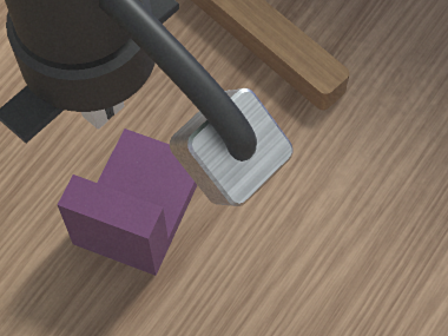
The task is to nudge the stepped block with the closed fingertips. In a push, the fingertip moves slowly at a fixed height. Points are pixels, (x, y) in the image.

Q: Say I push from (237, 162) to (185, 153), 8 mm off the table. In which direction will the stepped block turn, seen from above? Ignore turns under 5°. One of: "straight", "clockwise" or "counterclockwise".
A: counterclockwise
